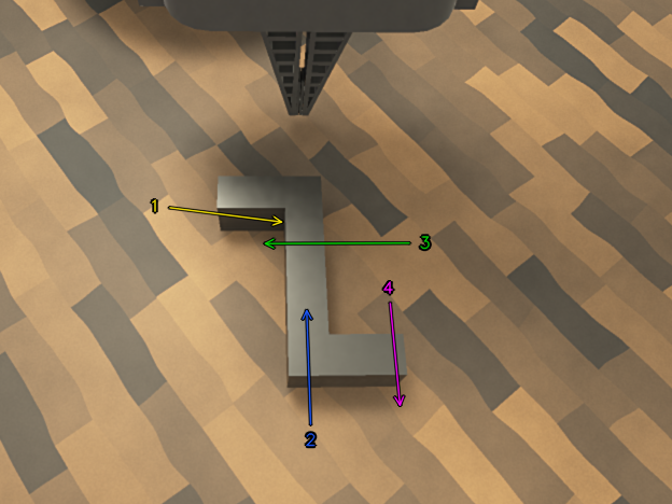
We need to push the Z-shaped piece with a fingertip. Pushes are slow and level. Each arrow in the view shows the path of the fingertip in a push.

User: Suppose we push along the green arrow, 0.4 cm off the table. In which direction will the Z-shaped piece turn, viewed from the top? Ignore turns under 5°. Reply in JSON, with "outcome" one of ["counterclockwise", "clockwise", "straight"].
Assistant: {"outcome": "counterclockwise"}
